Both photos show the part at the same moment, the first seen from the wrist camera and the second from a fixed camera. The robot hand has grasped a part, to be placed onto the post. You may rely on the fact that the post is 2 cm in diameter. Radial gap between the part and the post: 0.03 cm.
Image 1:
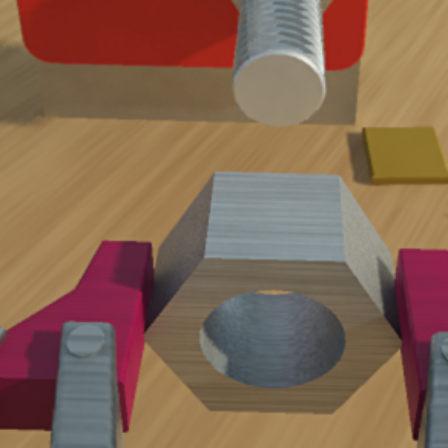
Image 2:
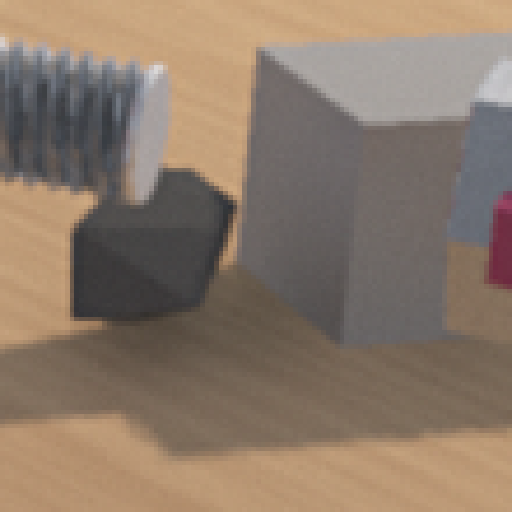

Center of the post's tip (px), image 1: [278, 91]
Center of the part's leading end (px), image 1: [274, 249]
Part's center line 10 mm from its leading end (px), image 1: [273, 300]
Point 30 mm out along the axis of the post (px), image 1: [276, 193]
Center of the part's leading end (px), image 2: [471, 193]
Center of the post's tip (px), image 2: [152, 136]
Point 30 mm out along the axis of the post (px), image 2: [373, 176]
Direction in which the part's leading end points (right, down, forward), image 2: [-0.91, -0.16, 0.37]
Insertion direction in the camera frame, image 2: [-0.91, -0.16, 0.37]
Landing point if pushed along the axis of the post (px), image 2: [152, 135]
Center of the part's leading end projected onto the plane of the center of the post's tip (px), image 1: [278, 90]
